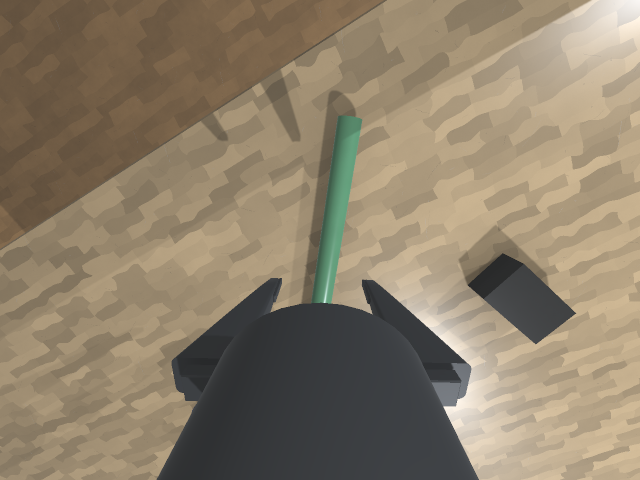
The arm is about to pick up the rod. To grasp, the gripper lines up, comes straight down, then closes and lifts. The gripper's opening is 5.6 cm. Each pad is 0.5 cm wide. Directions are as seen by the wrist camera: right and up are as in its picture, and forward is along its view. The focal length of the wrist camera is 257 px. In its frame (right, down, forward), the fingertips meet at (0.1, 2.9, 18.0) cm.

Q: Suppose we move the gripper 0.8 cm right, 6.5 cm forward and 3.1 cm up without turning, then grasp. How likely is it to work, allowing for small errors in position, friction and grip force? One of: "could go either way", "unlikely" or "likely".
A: unlikely

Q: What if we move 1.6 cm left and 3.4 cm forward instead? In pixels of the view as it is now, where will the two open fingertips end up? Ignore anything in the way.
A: (269, 274) and (336, 275)

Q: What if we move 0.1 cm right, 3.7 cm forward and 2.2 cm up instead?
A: (289, 247) and (355, 248)

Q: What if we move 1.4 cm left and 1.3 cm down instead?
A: (262, 299) and (341, 300)

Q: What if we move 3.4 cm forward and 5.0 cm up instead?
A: (287, 213) and (355, 214)
